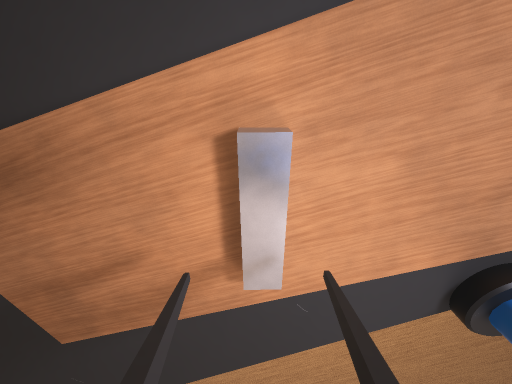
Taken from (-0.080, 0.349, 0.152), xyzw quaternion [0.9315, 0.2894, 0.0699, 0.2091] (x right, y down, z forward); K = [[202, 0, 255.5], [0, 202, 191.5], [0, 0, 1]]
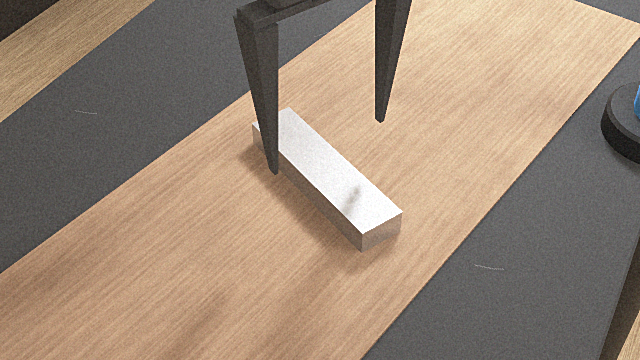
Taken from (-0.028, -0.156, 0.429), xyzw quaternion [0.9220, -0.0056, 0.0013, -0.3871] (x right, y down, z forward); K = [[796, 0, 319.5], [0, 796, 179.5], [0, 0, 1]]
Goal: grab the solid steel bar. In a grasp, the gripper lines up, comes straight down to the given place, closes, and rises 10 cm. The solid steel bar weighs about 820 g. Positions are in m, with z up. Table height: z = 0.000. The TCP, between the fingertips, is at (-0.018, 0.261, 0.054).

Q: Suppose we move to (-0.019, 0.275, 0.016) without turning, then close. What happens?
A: It's held firmly, and lifts cleanly.

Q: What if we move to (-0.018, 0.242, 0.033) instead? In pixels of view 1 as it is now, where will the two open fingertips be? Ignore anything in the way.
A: (186, 268) and (298, 266)

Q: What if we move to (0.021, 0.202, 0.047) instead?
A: (201, 329) and (306, 327)
